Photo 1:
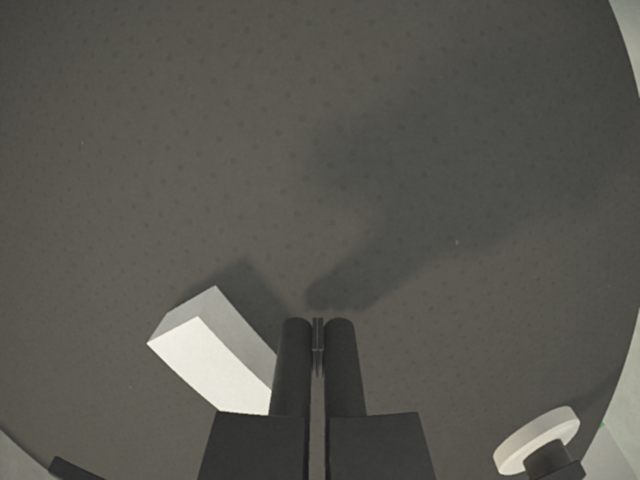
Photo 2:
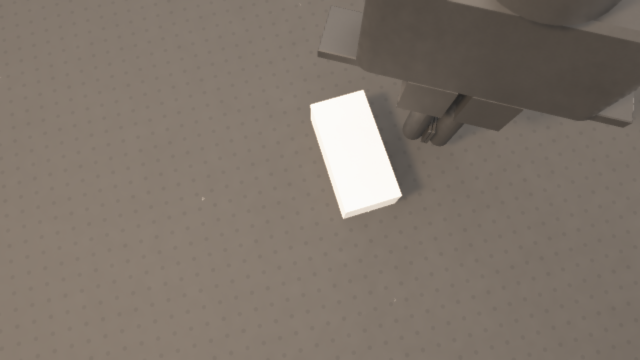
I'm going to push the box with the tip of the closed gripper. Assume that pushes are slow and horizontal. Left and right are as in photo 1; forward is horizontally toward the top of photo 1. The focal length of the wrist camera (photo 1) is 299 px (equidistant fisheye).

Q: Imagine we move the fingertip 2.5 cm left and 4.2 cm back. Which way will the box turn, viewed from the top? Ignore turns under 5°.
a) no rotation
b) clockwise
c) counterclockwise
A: b

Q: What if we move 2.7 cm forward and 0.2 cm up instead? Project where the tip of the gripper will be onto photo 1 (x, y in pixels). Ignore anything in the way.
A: (317, 275)

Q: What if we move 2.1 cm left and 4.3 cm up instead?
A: (243, 420)

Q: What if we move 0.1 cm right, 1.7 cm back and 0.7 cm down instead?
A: (320, 350)

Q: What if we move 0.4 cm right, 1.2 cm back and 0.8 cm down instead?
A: (326, 341)
